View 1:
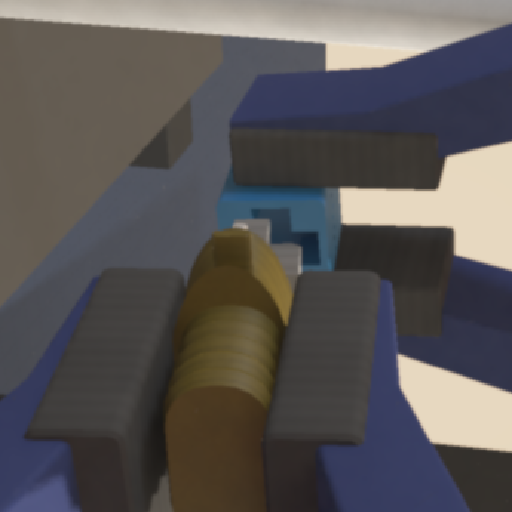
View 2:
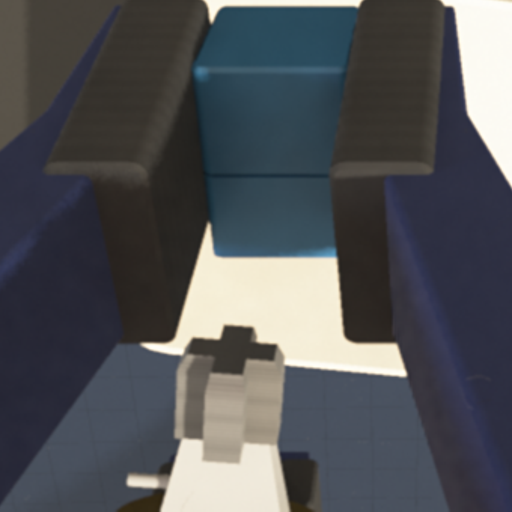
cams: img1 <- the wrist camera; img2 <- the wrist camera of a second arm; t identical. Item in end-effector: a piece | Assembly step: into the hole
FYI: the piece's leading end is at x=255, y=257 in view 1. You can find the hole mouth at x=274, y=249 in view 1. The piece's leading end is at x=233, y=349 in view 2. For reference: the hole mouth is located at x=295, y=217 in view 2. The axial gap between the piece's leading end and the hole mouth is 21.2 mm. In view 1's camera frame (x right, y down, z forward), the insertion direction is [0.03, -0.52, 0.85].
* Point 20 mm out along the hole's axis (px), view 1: x=258, y=308
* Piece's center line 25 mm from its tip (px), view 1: x=244, y=323
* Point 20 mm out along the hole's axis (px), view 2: x=305, y=339
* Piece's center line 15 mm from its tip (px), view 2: x=227, y=438
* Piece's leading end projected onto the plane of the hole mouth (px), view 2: x=218, y=219
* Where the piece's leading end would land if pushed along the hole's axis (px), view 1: x=272, y=196
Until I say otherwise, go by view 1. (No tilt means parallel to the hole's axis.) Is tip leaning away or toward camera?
away
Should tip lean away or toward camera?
toward
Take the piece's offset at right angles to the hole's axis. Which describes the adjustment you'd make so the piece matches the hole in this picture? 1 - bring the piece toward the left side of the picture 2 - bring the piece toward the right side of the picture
2
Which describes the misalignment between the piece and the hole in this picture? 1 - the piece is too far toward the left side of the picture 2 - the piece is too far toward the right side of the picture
1
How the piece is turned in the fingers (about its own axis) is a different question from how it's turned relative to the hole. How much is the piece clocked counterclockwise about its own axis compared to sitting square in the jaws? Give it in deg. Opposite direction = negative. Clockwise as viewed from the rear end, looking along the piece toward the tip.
0
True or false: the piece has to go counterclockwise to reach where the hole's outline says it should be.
True.
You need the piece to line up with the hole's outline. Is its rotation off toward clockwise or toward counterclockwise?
It's off toward clockwise.
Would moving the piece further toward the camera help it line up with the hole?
No
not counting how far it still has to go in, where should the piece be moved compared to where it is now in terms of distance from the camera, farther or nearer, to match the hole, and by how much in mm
farther, 9.6 mm
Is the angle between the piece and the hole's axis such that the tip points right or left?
Left
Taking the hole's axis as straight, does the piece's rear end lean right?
Yes
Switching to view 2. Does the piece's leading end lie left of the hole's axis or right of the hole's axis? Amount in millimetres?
9.9 mm left
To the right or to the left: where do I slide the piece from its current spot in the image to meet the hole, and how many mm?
To the right, 9.9 mm
